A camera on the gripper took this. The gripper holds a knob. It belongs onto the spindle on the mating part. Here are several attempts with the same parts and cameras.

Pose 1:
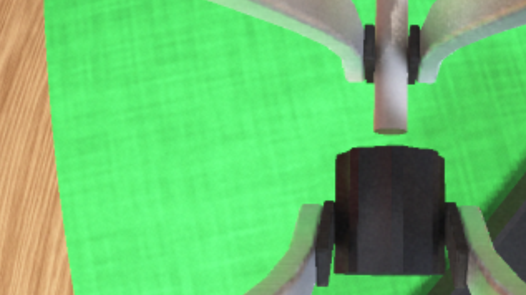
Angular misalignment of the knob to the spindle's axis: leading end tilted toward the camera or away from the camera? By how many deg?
away, 2.1°

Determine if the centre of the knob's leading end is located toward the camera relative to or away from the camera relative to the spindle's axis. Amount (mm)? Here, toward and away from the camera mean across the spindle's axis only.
toward, 6.2 mm

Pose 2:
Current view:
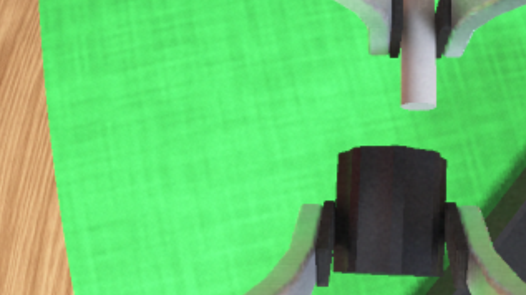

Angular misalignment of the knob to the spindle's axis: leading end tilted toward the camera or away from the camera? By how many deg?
away, 2.5°

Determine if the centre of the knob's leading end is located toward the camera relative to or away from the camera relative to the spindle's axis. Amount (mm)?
away, 1.1 mm

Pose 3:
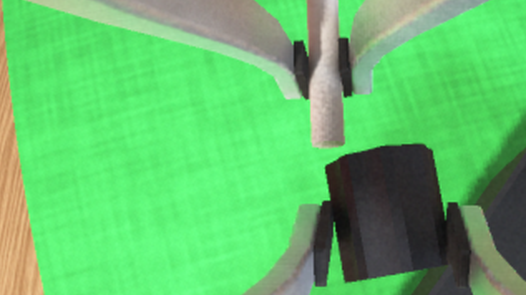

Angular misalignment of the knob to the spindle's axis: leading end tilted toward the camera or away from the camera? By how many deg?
toward, 0.5°

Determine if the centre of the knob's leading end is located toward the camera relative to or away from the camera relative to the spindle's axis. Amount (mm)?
toward, 8.0 mm

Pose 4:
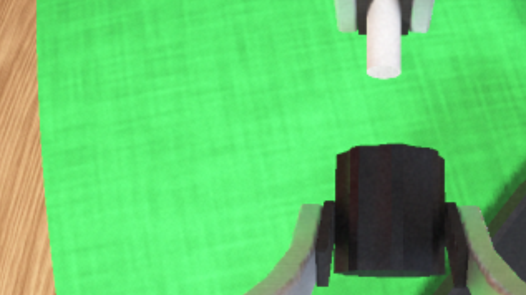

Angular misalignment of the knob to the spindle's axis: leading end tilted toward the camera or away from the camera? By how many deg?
toward, 1.3°

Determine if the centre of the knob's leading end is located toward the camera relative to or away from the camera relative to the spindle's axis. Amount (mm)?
away, 0.6 mm

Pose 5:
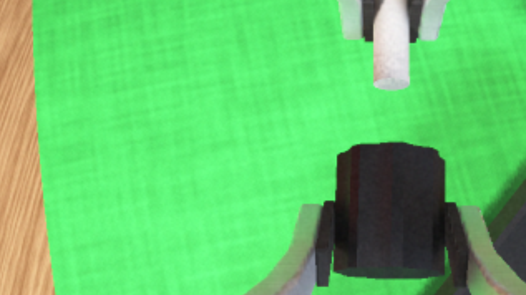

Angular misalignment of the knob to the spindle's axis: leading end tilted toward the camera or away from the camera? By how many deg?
away, 3.0°

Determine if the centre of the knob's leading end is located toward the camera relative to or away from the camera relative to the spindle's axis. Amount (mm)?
away, 5.0 mm

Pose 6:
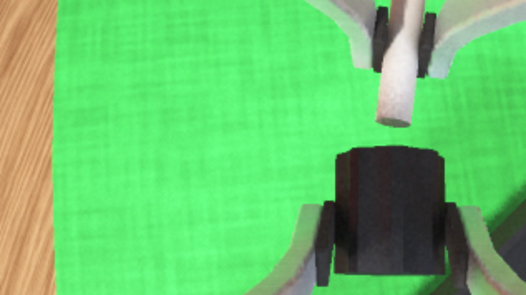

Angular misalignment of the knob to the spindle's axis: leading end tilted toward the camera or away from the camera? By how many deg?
away, 0.8°

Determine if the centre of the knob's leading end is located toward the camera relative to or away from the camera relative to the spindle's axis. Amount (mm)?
away, 1.7 mm

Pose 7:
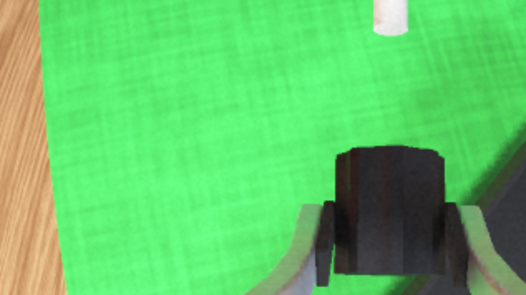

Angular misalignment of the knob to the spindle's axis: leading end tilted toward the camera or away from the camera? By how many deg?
0.0°

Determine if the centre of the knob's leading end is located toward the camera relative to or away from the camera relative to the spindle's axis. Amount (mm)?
0.0 mm

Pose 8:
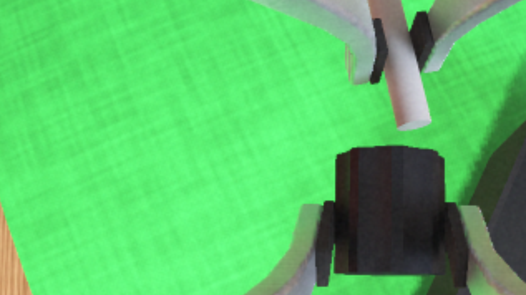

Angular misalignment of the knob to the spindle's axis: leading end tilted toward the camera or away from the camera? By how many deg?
away, 1.6°

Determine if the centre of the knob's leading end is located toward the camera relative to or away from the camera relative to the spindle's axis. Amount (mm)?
toward, 1.6 mm
